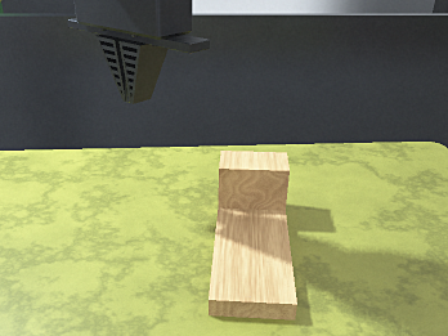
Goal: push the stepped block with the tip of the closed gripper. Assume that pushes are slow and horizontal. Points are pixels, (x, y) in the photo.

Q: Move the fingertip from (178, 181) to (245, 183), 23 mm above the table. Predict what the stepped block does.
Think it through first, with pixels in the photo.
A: In the photo, it goes mostly right.
The center of mass is at (251, 217). Projected to the push's height, it's at (252, 210).
The push's line passes above the center of mass.
Pushing right, above the center of mass, turns it clockwise.
Answer: It slides, and turns clockwise by about 25° (seen from above).
